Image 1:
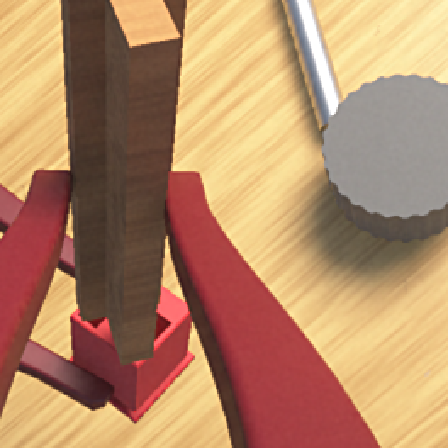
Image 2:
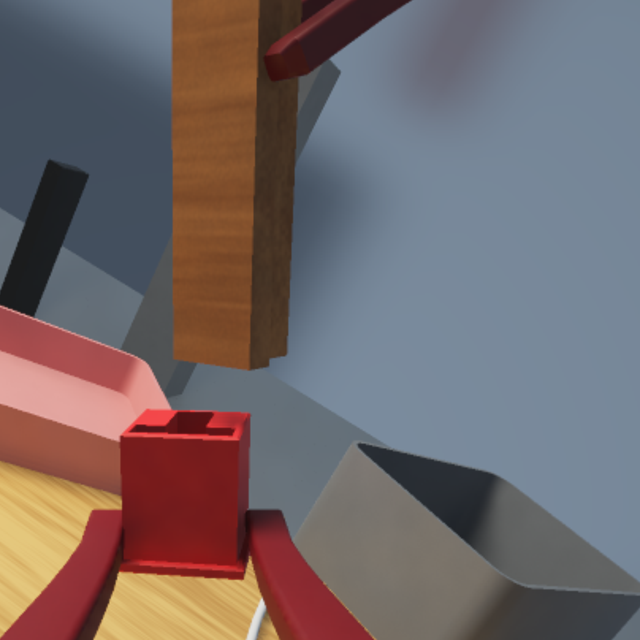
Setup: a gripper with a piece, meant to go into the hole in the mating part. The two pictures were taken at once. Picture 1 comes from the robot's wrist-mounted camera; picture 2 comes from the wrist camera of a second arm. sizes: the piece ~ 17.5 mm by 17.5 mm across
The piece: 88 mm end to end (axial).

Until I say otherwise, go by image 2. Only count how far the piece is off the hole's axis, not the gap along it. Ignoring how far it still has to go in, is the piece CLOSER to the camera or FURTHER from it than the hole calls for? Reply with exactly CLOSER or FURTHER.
FURTHER
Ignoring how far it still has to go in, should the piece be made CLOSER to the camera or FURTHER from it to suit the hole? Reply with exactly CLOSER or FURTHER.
CLOSER
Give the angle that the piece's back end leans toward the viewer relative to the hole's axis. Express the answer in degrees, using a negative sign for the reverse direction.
0.0
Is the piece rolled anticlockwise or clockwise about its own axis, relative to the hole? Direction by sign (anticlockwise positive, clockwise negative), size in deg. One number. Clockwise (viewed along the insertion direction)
-33.7
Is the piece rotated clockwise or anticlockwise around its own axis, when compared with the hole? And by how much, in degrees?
clockwise, 33.7 degrees
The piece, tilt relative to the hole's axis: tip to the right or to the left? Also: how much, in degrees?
left, 0.1 degrees
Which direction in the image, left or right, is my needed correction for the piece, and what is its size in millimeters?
Left, 9.5 mm
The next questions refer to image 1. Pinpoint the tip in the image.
[125, 326]
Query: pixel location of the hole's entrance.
[132, 311]
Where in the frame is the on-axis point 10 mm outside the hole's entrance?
[133, 287]
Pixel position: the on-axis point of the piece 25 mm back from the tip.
[128, 260]
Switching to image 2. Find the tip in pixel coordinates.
[242, 358]
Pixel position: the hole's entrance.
[188, 422]
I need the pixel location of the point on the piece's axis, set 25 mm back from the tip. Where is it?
[245, 209]
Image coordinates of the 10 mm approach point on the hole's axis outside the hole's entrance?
[188, 366]
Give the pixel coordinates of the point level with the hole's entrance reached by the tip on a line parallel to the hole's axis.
[241, 417]
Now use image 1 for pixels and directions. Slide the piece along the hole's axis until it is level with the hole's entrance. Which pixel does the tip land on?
[125, 350]
